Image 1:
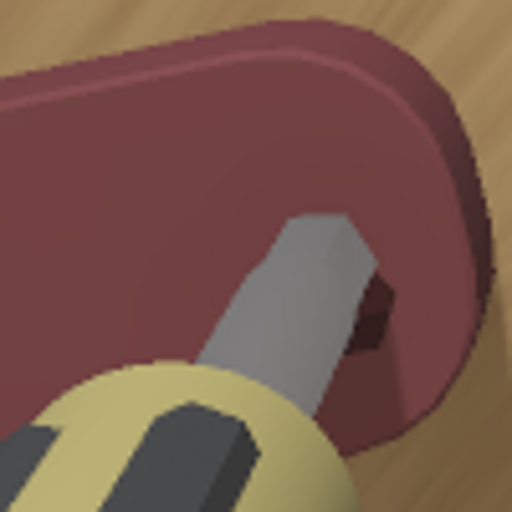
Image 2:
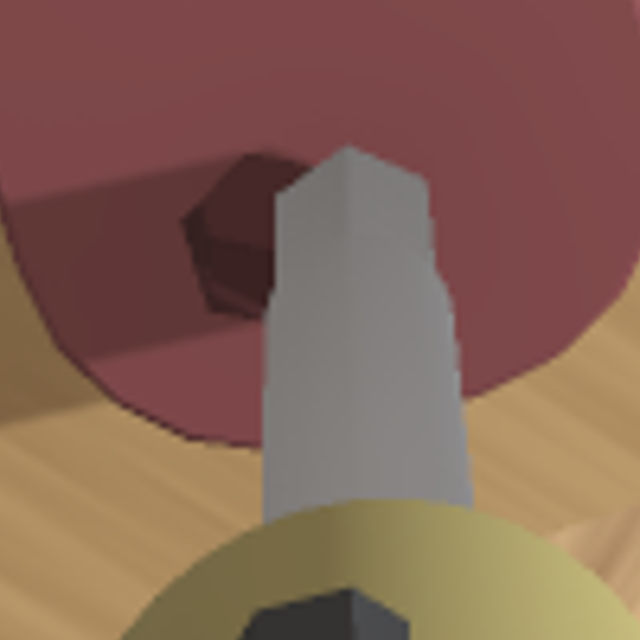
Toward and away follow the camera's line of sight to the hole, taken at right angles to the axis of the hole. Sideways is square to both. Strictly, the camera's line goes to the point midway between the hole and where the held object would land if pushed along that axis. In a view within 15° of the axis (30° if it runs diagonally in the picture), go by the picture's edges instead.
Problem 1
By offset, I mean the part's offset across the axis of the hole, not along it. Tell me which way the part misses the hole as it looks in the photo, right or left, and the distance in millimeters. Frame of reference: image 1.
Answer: Left, 2 millimeters
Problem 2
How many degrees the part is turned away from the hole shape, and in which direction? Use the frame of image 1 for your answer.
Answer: 12° clockwise
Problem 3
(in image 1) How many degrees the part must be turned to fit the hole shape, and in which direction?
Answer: 12° counterclockwise
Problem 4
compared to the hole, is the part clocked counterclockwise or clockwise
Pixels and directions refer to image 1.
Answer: clockwise
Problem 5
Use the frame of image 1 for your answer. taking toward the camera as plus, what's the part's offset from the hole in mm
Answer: +3 mm
